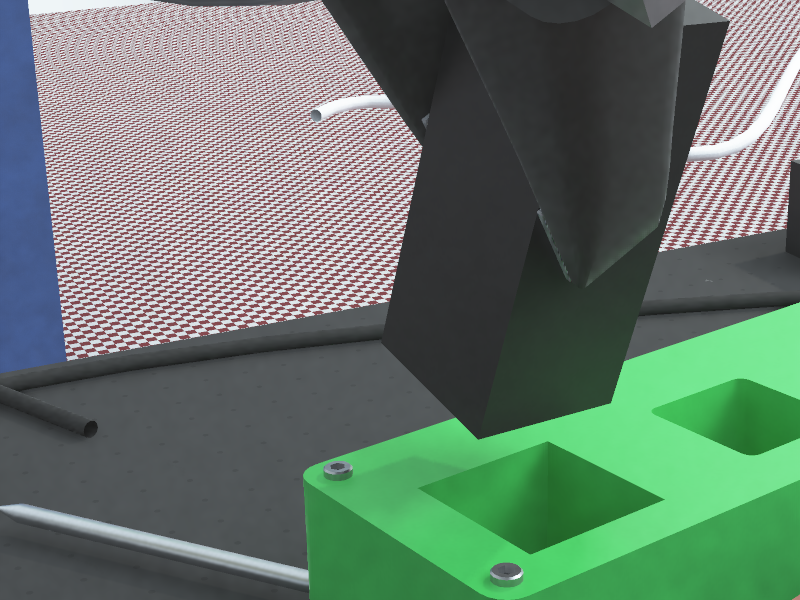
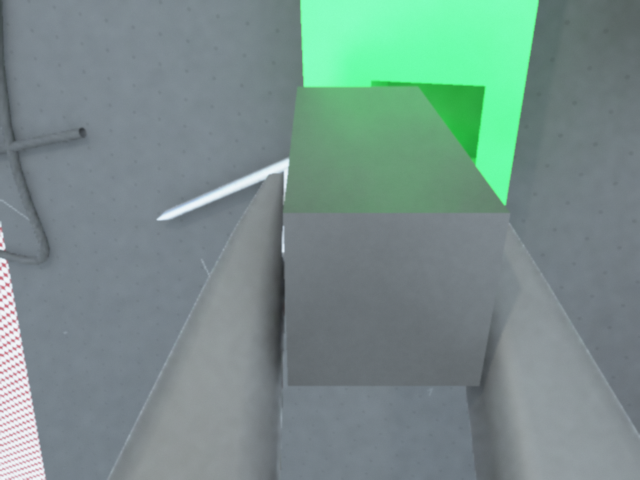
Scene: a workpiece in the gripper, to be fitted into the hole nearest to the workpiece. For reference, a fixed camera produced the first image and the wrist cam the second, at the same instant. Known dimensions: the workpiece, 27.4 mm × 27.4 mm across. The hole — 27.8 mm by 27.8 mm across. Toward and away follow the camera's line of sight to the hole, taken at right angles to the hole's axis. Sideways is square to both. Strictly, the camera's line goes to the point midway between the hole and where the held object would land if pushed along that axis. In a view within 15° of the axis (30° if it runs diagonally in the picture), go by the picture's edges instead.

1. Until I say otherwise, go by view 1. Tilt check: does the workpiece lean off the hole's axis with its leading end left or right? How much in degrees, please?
left, 13°
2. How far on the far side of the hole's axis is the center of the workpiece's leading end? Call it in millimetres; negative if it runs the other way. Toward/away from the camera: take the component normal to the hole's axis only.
12.6
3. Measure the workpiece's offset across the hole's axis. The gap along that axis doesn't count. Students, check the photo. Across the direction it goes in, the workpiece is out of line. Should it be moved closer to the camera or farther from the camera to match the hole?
Closer
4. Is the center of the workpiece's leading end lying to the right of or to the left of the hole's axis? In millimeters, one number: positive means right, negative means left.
-7.1
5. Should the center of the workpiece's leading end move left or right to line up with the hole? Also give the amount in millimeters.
right, 7.1 mm
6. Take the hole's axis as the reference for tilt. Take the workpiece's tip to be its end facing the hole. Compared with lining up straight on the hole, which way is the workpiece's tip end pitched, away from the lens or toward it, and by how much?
Away from the lens, 11°
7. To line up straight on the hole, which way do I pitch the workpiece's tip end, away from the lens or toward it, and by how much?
Toward the lens, 11°
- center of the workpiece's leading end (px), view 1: (495, 372)
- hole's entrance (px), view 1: (539, 493)
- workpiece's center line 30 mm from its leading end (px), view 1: (536, 214)
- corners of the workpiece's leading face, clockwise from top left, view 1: (381, 342), (510, 314), (610, 403), (478, 439)
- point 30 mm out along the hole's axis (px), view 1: (540, 317)
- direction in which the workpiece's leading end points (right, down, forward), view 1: [-0.18, 0.84, 0.52]
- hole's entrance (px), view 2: (422, 136)
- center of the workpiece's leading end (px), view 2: (355, 144)
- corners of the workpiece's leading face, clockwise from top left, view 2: (297, 86), (418, 86), (408, 197), (298, 197)
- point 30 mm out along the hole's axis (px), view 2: (405, 185)
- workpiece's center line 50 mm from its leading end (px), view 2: (376, 245)
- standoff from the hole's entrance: 15.5 mm
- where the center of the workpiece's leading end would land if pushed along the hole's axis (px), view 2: (368, 123)
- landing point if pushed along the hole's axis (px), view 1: (495, 458)
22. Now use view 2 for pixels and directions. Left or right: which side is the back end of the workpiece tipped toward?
Right
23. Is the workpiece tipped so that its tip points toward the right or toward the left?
Its tip points toward the left.
